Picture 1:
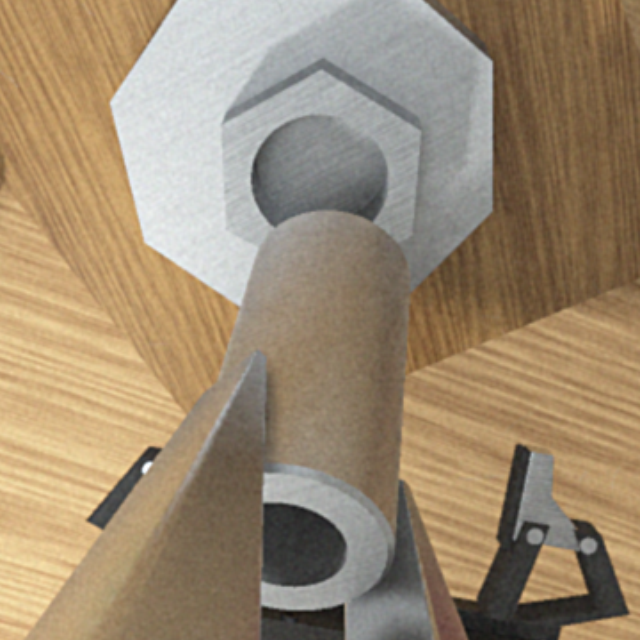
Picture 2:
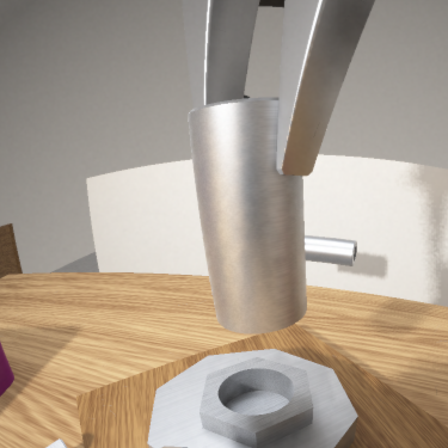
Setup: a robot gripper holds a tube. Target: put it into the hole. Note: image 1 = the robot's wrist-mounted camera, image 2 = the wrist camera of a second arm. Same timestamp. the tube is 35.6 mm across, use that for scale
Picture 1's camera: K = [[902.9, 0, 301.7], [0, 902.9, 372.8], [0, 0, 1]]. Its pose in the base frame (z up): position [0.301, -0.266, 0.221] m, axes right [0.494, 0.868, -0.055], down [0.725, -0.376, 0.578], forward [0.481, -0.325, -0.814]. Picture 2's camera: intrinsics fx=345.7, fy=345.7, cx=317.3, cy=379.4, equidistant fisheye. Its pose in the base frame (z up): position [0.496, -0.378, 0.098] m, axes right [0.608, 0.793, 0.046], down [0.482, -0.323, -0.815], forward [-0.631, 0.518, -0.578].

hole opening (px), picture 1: (319, 182)
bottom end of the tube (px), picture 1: (331, 280)
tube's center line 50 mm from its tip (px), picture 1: (303, 433)
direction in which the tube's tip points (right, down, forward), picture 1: [0.12, -0.64, 0.76]
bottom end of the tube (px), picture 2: (261, 309)
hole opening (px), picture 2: (256, 389)
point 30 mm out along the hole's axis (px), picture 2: (252, 332)
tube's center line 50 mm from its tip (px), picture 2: (249, 180)
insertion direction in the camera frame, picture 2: [-0.05, 0.81, 0.58]
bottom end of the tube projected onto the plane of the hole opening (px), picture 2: (265, 395)
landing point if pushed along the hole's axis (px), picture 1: (335, 200)
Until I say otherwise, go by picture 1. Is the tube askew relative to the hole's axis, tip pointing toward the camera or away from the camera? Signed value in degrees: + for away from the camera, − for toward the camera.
-5
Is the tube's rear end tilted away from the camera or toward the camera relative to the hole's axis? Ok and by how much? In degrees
away, 5 degrees
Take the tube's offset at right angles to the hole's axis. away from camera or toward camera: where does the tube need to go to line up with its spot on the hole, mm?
toward camera, 4.7 mm
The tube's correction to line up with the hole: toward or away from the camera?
Toward
